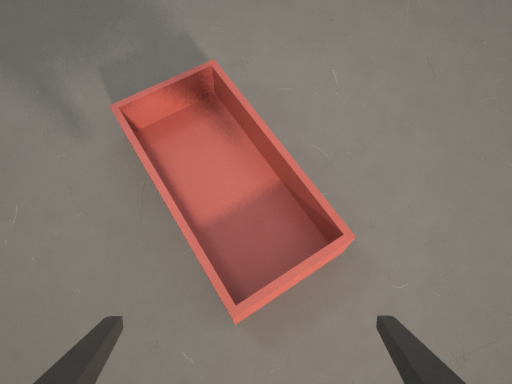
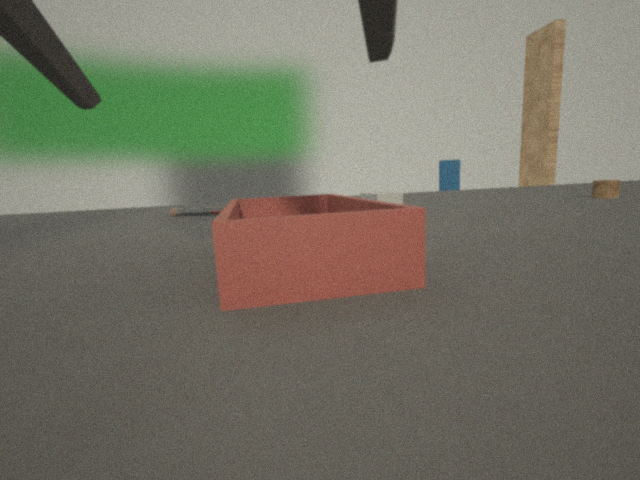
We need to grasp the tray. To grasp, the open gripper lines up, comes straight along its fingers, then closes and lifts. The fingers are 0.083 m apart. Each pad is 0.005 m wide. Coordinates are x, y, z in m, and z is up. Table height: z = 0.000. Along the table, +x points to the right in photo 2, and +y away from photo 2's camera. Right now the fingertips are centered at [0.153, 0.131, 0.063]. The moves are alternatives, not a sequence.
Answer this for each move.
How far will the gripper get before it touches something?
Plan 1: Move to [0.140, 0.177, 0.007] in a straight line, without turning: About 0.047 m
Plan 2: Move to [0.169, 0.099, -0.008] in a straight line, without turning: About 0.071 m
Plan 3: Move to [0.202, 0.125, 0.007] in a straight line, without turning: About 0.050 m
